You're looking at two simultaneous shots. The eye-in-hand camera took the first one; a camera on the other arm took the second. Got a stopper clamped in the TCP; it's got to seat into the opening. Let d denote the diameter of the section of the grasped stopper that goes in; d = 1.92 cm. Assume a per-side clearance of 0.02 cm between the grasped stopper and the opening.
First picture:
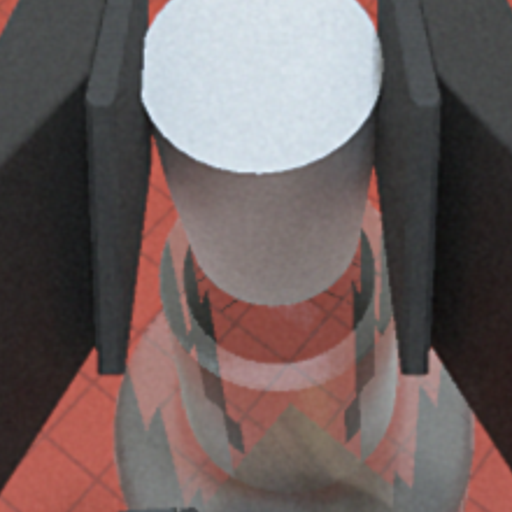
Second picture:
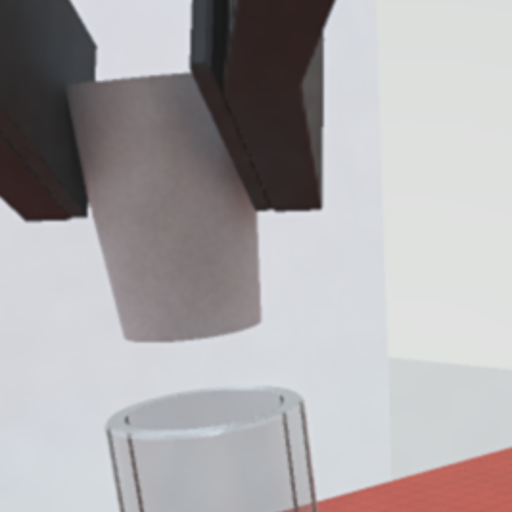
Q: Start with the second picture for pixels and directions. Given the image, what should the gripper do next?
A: It's lined up and straight, so slide it straight in.
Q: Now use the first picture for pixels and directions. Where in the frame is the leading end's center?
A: x=274, y=224
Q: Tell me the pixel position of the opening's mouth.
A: x=278, y=271
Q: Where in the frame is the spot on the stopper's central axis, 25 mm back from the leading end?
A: x=262, y=87
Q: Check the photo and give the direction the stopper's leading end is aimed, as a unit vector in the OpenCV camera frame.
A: [0.05, 0.64, 0.77]
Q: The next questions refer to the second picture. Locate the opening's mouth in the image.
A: x=204, y=408
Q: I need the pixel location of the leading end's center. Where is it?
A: x=193, y=328
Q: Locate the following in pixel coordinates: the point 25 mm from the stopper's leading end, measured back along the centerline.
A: x=161, y=112
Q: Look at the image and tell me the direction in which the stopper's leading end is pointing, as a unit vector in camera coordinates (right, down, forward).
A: [0.09, 0.95, 0.31]
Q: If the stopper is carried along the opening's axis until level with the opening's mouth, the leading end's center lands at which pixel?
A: x=205, y=408
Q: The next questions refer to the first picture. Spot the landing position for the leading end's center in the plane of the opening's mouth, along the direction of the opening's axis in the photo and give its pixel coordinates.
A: x=278, y=270
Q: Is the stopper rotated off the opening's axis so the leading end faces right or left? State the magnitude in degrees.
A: 0°
